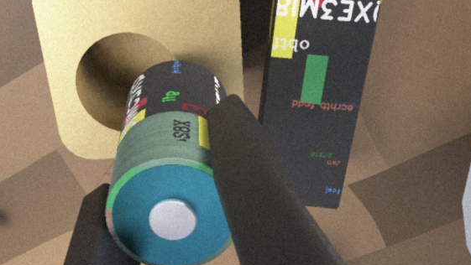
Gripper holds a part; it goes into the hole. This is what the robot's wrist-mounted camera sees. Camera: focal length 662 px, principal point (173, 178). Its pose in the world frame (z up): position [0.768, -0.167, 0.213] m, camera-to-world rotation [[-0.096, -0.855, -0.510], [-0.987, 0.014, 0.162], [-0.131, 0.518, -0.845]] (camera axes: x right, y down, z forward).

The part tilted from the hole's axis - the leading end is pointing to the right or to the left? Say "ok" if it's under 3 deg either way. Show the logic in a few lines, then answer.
Leading end at (177, 107)
50 mm back along its center line: (172, 217)
If it were straight, that would be at (172, 217)
The difference has a component of 0.0 px to the left
At about 5.23 px/mm, that's 0.0 / 5.23 = 0.0 mm
Its back end leans asin(0.0 / 50) = 0° that way
Answer: ok
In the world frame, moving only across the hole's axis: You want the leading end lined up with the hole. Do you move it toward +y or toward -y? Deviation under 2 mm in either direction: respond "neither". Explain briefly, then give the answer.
Move to the right ≈ -13.0 mm, along [-0.22, -0.97, -0.11]
Move away from the viewer ≈ -3.2 mm, along [-0.98, 0.22, 0.02]
y: -13.0 × -0.97 + -3.2 × 0.22 = 11.9 mm
Answer: +y
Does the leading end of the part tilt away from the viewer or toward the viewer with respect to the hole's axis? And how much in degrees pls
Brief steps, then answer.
Leading end at (177, 107)
50 mm back along its center line: (172, 217)
If it were straight, that would be at (172, 217)
The difference has a component of 0.0 px away from the viewer
At about 4.33 px/mm, that's 0.0 / 4.33 = 0.0 mm
Its back end leans asin(0.0 / 50) = 0° that way
Answer: 0 deg
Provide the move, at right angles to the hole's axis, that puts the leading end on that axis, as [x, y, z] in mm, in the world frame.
[5.9, 11.9, 1.3]
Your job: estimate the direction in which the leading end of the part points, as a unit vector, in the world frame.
[0.00, 0.11, -0.99]
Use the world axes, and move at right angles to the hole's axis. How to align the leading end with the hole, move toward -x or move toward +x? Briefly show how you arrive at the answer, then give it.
Move to the right ≈ -13.0 mm, along [-0.22, -0.97, -0.11]
Move away from the viewer ≈ -3.2 mm, along [-0.98, 0.22, 0.02]
x: -13.0 × -0.22 + -3.2 × -0.98 = 6.0 mm
Answer: +x
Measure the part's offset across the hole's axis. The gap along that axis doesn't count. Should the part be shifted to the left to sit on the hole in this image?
Yes
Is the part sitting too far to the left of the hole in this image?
No
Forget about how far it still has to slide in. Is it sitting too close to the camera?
No
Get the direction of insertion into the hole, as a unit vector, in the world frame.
[0.00, 0.11, -0.99]
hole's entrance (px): (129, 84)
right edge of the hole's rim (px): (182, 91)
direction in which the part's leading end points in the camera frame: [0.02, -0.51, 0.86]
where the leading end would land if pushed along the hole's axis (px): (177, 102)
